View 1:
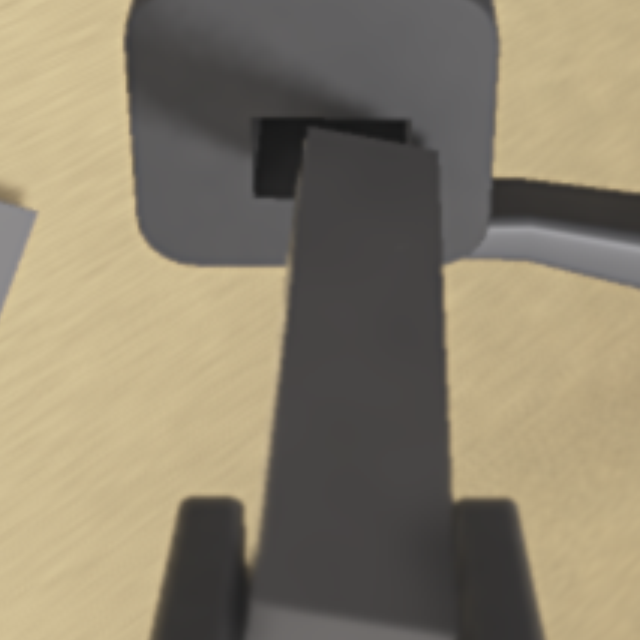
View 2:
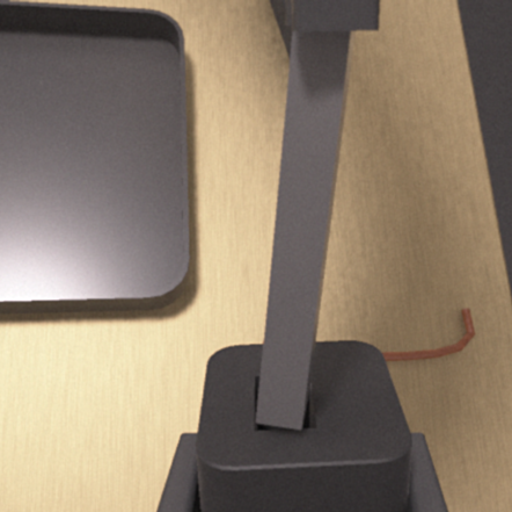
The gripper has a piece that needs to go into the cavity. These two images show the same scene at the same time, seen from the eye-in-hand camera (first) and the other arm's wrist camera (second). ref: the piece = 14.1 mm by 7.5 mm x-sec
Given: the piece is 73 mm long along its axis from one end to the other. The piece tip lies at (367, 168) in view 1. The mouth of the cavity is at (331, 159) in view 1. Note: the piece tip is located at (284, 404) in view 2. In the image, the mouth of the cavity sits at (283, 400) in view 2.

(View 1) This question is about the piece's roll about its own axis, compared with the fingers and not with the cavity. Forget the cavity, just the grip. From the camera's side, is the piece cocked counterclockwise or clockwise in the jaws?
clockwise
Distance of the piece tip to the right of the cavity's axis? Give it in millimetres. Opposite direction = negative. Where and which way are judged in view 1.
3.8
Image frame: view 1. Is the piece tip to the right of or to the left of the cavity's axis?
Right
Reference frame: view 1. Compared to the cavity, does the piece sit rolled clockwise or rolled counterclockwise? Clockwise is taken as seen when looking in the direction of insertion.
Clockwise
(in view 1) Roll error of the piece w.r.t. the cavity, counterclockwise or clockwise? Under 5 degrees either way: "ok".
Clockwise
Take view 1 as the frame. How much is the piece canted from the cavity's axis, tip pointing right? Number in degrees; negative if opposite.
2
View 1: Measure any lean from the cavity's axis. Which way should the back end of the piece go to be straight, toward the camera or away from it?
Away from the camera, by 7°.
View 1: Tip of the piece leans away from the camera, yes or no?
Yes
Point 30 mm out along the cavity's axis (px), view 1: (327, 339)
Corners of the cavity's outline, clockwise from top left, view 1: (250, 117), (411, 118), (409, 199), (253, 198)
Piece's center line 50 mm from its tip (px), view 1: (353, 456)
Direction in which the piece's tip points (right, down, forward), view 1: [0.02, -0.40, 0.92]
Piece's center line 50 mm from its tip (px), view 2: (317, 109)
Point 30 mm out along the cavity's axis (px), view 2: (279, 243)
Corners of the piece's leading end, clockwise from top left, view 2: (269, 380), (310, 387), (301, 431), (255, 423)
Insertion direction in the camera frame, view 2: [0.01, 0.92, 0.40]
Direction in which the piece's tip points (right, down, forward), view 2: [-0.11, 0.93, 0.36]
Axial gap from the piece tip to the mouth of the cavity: 1.8 mm
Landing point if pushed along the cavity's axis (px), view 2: (284, 413)
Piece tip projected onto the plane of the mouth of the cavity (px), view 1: (366, 159)
